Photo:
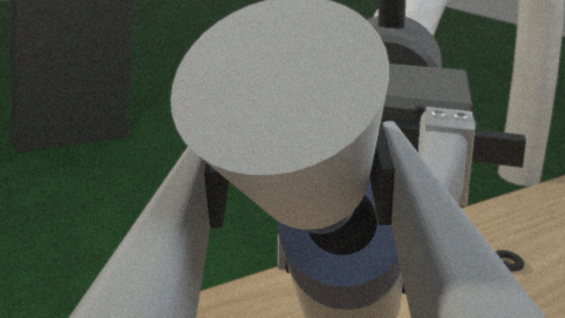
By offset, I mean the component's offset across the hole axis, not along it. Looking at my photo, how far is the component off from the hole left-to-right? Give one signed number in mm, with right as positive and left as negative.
-4 mm
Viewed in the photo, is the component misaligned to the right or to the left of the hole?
Left
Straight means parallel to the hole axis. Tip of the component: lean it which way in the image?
Left
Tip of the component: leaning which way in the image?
Right
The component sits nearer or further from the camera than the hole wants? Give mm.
Further, 2 mm.
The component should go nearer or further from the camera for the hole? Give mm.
Nearer, 2 mm.
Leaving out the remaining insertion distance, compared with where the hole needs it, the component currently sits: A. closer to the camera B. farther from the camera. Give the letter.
B
